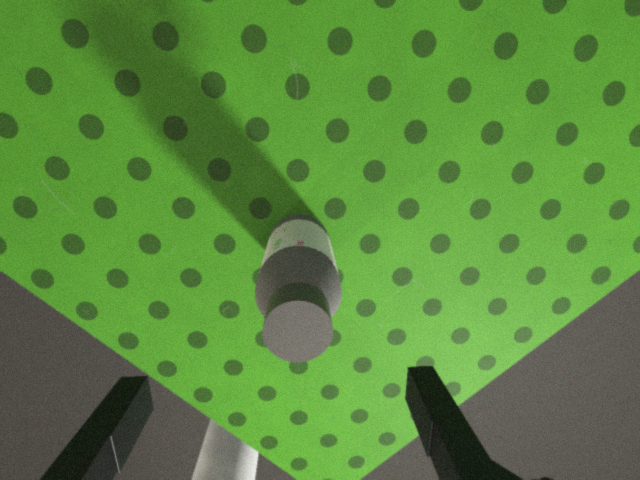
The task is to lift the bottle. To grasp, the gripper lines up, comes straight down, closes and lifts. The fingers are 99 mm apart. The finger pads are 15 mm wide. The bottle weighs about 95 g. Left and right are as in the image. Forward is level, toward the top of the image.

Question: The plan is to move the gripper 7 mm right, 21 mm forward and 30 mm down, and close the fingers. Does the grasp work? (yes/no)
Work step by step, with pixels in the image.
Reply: Open fingertips: (187, 304) and (406, 299)
Their height above the table: 90 mm
Way in: clear.
The fingers overlap it by 22 mm from their tips.
Width at the pads: 30 mm
Once gripped, the pads press on it about 25° from head-on.
Weight: about 95 g
Center of mass: (299, 271), 2 mm horizontally from the middle of where it's gripped
The pads can hold that.
Answer: yes

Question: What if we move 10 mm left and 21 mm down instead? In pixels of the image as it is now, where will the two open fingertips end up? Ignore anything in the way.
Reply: (147, 359) and (372, 352)

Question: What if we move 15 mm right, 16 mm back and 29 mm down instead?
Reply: (212, 374) and (417, 367)
